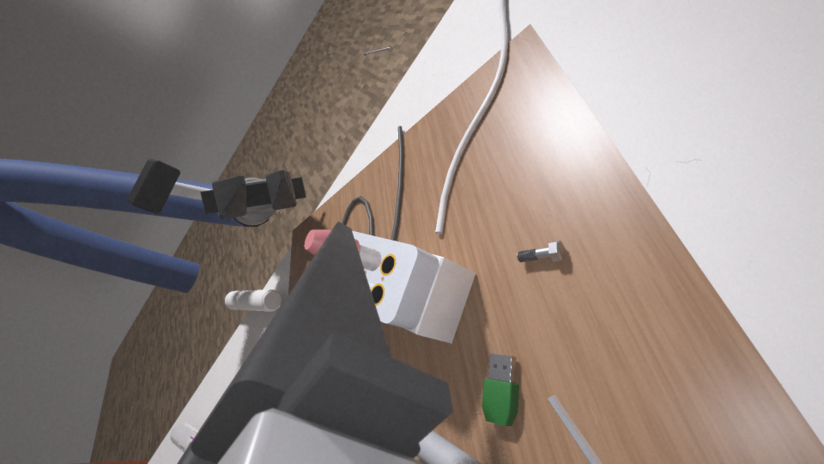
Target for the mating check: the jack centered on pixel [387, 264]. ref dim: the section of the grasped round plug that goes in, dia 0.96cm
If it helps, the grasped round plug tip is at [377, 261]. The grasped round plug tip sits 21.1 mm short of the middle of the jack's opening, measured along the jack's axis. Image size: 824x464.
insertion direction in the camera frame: [0.68, 0.35, 0.64]
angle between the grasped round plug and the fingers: 72°
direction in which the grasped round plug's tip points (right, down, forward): [0.76, 0.31, 0.57]
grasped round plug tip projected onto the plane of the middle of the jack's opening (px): [408, 274]
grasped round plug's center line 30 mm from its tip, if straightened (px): [322, 239]
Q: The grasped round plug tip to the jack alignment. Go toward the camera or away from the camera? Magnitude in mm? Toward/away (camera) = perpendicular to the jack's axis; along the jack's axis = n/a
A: away, 18.2 mm
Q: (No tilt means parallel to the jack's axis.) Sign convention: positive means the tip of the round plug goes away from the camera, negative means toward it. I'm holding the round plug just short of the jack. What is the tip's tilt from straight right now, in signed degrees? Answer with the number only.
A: -5
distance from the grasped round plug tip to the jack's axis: 18.2 mm
